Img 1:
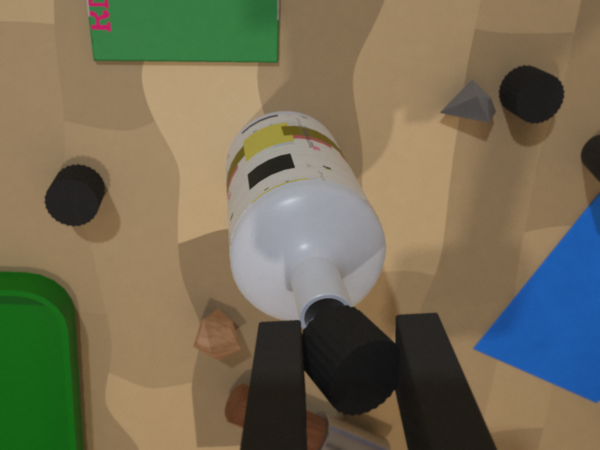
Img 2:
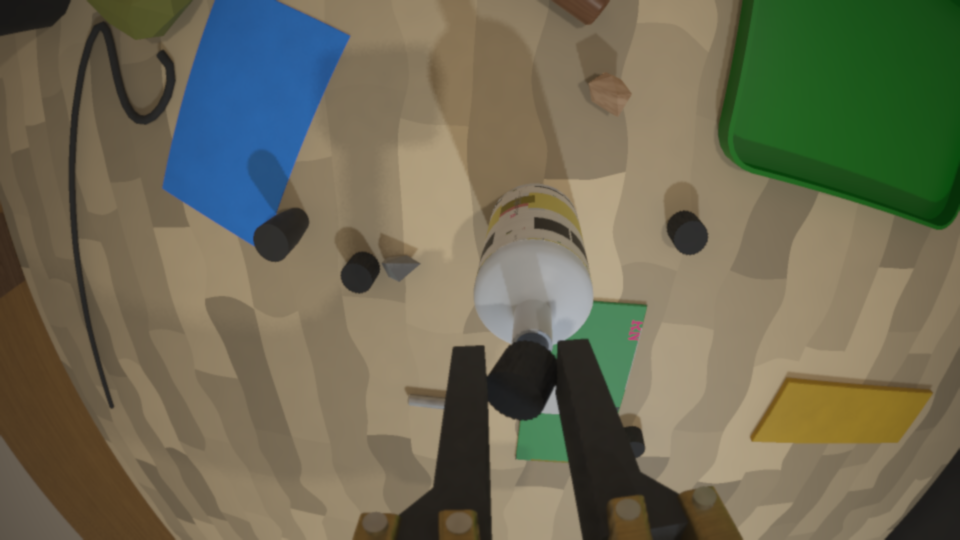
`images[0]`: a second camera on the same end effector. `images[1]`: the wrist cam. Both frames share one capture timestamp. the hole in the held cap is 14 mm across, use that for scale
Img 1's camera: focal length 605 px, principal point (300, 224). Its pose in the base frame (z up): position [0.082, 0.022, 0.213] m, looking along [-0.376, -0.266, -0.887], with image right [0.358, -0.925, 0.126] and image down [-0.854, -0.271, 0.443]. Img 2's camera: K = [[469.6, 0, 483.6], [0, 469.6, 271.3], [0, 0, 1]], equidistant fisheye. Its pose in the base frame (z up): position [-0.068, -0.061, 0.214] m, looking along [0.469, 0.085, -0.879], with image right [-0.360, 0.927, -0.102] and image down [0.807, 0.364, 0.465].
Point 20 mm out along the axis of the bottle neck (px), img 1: (342, 373)
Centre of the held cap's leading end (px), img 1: (332, 340)
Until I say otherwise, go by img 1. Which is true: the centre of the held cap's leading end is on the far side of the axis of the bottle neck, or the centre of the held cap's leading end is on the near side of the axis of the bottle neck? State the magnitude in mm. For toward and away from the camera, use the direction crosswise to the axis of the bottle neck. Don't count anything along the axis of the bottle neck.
0 mm
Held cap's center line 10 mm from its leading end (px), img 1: (356, 366)
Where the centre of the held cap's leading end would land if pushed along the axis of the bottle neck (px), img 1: (326, 316)
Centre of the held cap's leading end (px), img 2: (531, 365)
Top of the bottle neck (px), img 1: (326, 317)
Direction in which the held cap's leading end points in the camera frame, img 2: [0.42, -0.45, 0.78]
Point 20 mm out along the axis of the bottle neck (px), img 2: (530, 389)
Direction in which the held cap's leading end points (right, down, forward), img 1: [-0.44, -0.37, 0.82]
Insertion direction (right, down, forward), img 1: [-0.13, -0.44, 0.89]
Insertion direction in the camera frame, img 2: [0.10, -0.47, 0.88]
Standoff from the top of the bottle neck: 9 mm
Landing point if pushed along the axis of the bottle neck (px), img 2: (532, 346)
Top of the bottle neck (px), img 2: (532, 346)
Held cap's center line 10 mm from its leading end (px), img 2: (518, 386)
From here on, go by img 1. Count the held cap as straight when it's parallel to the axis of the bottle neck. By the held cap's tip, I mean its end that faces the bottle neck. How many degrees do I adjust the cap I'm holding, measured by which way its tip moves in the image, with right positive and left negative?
19°
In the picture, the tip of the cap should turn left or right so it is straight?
right
